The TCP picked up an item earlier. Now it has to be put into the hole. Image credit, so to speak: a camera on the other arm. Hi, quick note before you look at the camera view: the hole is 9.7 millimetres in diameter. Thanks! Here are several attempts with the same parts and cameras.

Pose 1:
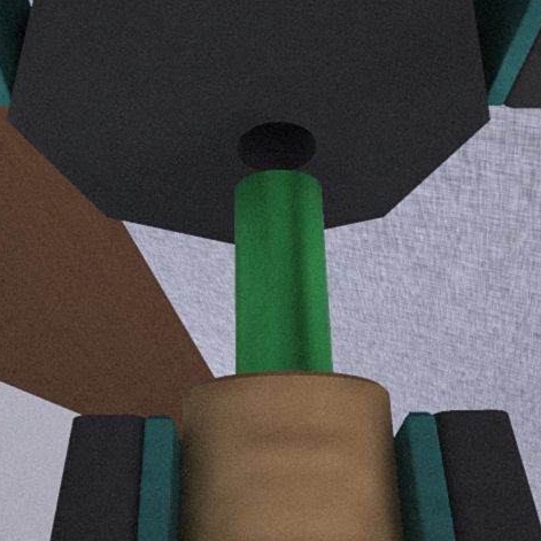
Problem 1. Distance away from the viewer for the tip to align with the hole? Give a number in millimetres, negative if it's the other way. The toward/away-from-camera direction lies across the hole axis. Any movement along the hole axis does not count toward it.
5.6
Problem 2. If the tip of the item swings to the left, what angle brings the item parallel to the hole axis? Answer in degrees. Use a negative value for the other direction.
1
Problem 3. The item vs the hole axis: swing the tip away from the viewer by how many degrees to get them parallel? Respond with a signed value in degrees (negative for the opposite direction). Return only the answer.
8
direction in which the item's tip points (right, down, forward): [0.00, -0.90, 0.44]

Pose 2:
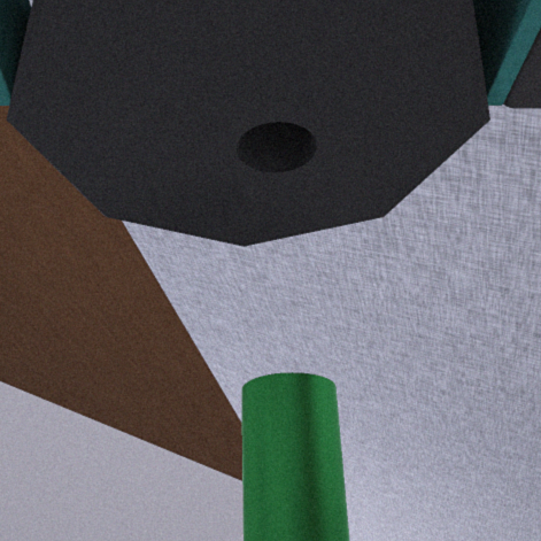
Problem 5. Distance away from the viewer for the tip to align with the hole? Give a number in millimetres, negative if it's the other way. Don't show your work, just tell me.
0.0
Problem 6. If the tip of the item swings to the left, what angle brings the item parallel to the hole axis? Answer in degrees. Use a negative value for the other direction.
0
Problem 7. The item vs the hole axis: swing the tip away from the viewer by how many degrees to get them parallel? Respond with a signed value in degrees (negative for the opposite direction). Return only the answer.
0
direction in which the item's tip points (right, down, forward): [0.00, -0.83, 0.56]

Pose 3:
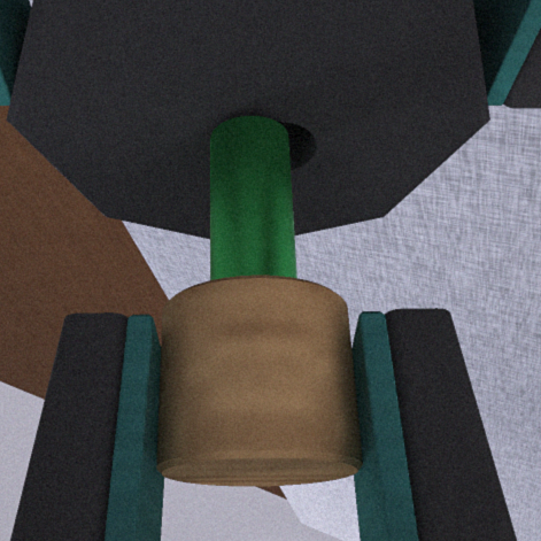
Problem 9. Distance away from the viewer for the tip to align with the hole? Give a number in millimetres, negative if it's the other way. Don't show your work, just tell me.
2.8
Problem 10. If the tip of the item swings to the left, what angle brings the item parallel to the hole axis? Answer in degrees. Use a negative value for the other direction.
0
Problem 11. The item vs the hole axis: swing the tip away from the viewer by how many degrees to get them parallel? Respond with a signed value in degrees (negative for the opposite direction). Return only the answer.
5
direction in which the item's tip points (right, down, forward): [-0.01, -0.88, 0.48]

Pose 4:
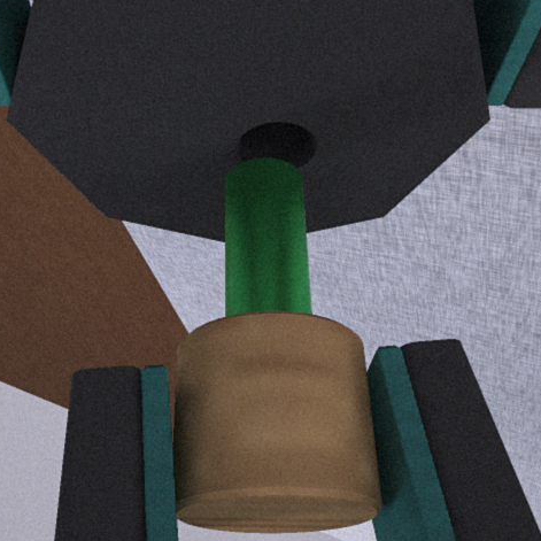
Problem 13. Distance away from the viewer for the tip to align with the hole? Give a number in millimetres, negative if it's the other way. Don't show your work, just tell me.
-1.0
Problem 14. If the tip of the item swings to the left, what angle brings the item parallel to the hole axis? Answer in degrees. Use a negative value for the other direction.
0
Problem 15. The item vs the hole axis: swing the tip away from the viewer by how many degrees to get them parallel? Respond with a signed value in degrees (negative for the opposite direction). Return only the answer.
0
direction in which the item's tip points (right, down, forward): [0.00, -0.83, 0.56]

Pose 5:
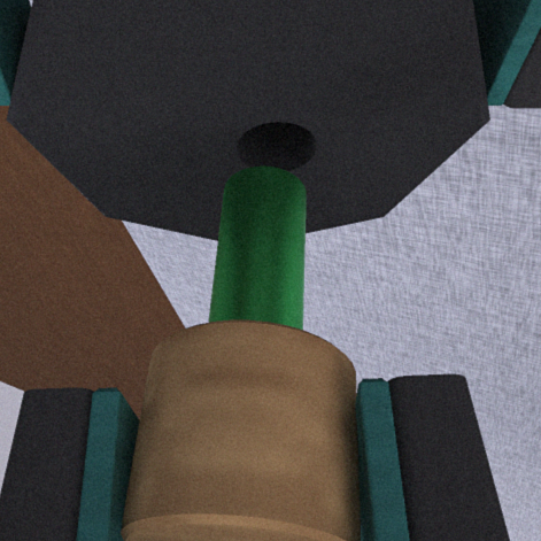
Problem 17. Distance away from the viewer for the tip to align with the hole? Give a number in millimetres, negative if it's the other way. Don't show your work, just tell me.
2.6
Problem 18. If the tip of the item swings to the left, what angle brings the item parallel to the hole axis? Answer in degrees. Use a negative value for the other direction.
5
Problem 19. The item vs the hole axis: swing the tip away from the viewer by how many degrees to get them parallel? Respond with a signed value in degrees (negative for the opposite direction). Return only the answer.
-5
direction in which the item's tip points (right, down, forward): [0.09, -0.78, 0.62]

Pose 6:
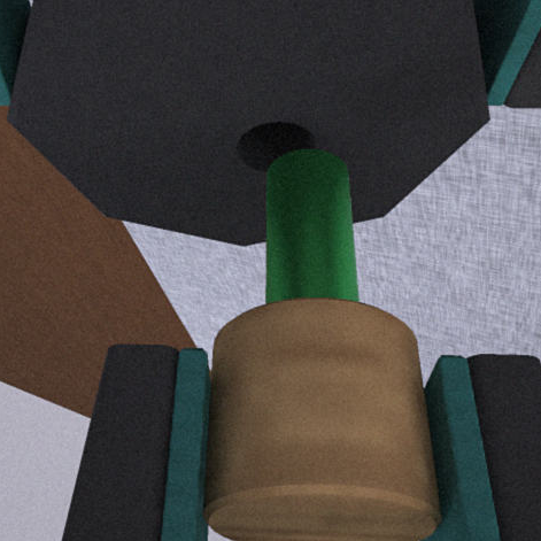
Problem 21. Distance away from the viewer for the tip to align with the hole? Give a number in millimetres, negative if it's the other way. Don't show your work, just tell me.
2.3
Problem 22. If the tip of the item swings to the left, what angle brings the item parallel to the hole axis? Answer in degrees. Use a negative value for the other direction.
2
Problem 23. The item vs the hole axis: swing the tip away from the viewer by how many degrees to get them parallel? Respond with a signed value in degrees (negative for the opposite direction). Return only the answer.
-5
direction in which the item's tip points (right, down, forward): [0.04, -0.79, 0.62]

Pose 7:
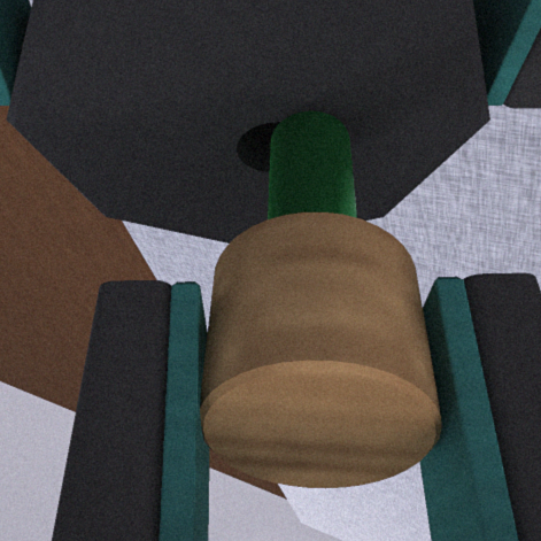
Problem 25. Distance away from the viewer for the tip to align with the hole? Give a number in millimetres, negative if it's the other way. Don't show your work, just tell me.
2.3
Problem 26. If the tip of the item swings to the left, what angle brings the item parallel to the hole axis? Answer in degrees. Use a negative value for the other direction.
3
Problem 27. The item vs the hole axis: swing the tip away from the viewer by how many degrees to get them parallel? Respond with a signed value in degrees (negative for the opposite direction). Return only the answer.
-13
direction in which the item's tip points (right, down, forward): [0.07, -0.69, 0.72]

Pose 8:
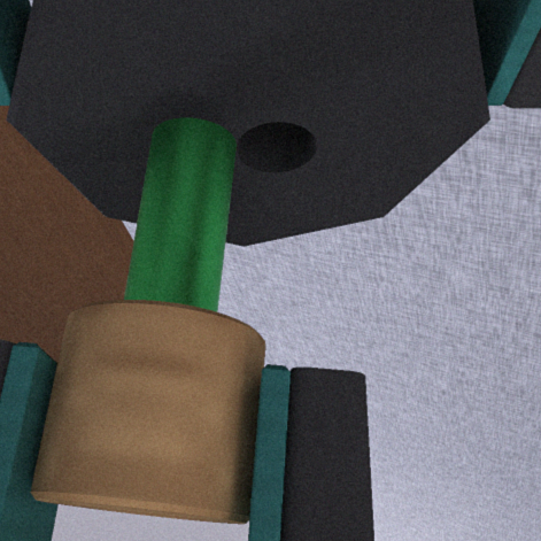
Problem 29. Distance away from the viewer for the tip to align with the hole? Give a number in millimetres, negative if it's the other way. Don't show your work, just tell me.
7.5
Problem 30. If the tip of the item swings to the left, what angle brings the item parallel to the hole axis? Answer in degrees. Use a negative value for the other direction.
6
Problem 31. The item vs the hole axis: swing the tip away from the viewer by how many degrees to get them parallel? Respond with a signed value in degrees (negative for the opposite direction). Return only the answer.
8
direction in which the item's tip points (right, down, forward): [0.10, -0.90, 0.43]
